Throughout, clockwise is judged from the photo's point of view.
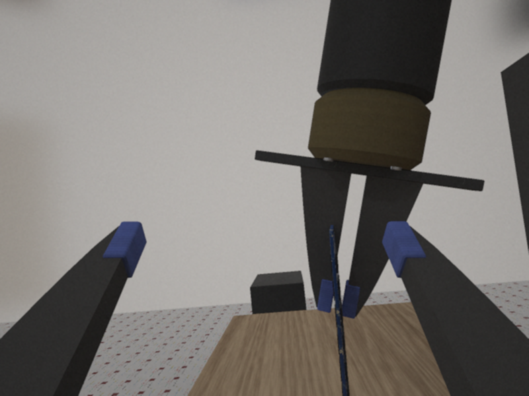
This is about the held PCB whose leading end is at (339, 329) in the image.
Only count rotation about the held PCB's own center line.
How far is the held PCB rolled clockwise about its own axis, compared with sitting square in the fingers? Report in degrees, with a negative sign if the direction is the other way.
-14
